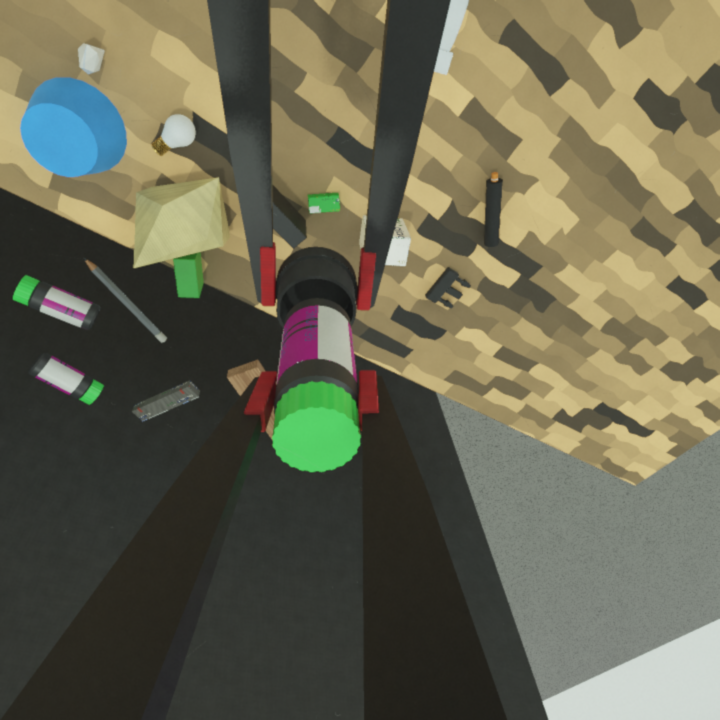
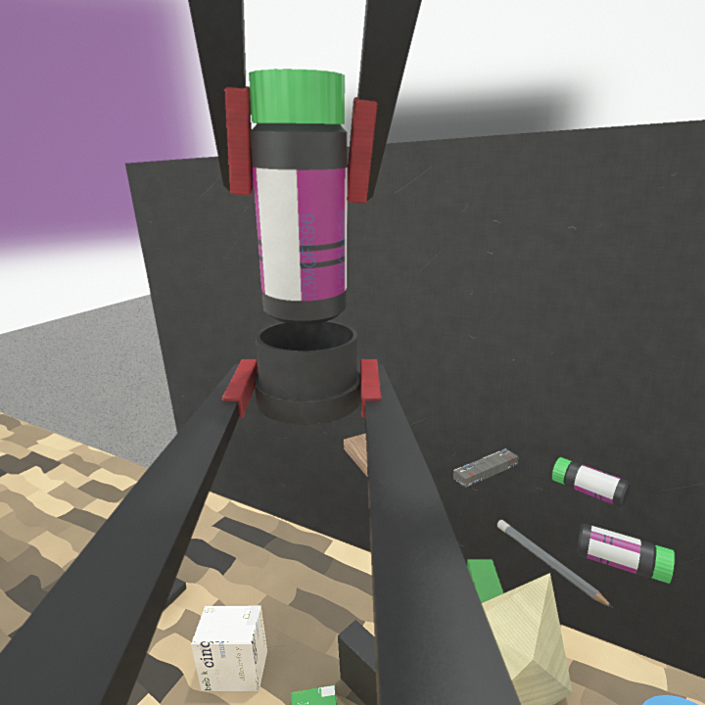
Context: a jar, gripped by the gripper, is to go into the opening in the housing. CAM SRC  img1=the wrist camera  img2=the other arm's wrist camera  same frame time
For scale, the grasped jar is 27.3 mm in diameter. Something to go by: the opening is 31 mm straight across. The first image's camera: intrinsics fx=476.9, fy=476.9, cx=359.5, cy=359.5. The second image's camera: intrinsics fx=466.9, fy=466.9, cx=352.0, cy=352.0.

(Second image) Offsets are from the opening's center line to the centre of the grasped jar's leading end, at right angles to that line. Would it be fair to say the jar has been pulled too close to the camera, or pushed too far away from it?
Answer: pushed
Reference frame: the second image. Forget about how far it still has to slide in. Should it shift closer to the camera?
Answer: Yes
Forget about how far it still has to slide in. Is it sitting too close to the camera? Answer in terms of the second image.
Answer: No
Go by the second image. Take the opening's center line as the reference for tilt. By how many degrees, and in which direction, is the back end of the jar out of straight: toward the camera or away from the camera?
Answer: 4°, toward the camera
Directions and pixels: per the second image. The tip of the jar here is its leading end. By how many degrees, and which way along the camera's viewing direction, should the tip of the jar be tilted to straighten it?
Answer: 4° toward the camera
